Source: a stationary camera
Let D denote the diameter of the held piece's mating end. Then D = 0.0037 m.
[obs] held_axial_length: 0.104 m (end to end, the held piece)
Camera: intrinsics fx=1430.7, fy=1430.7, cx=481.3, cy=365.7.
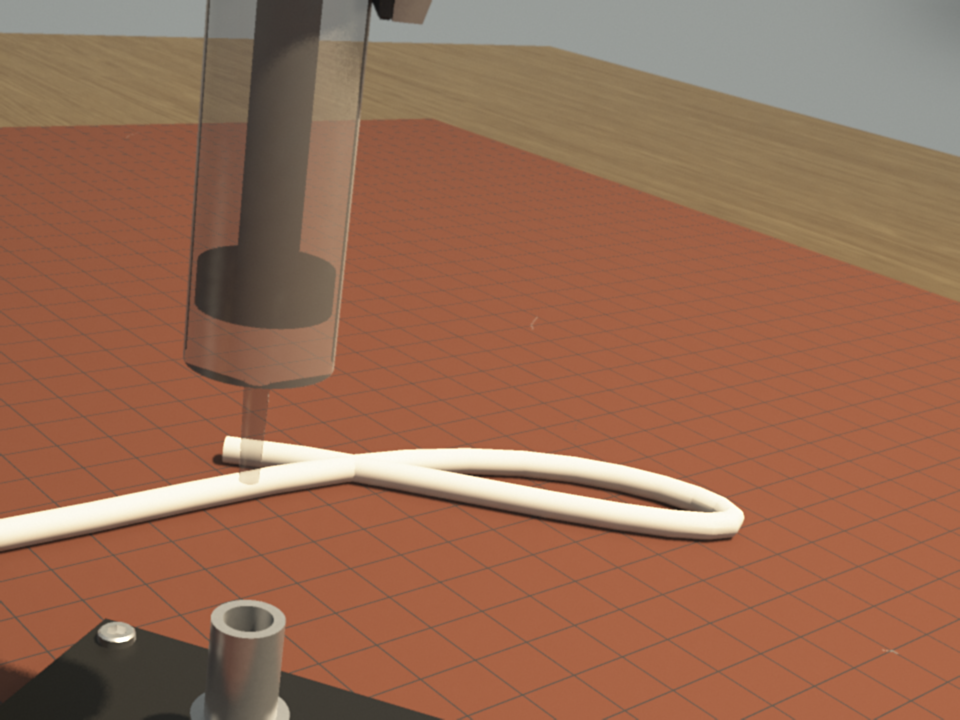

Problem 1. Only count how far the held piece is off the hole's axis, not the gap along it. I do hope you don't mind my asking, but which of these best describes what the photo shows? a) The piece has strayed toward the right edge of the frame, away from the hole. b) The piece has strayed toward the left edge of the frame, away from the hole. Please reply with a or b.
b
